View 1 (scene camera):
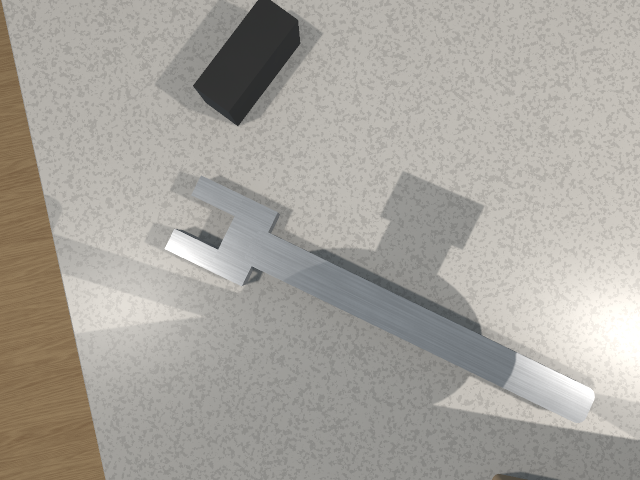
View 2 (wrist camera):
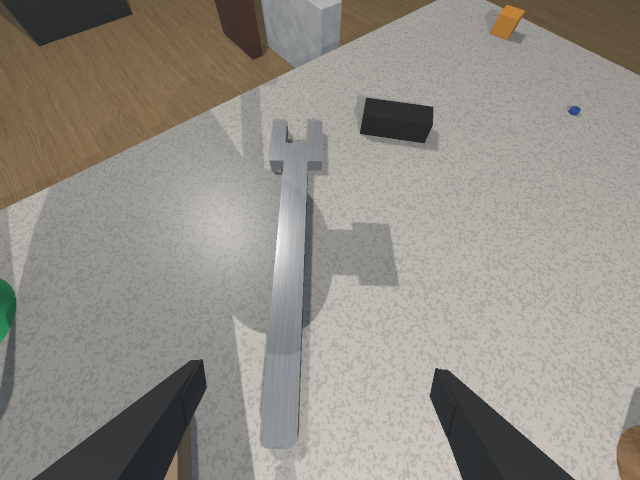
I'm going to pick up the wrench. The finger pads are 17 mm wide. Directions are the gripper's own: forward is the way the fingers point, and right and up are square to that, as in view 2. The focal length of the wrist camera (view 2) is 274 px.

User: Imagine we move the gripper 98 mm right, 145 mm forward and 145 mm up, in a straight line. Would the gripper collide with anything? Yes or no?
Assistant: No

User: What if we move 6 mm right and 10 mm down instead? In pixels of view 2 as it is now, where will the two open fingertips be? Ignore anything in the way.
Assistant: (219, 390) and (441, 398)

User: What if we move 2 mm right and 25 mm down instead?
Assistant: (215, 413) and (428, 421)

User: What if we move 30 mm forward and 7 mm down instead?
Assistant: (228, 342) and (410, 348)

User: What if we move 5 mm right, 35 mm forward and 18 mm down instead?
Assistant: (240, 351) and (413, 357)
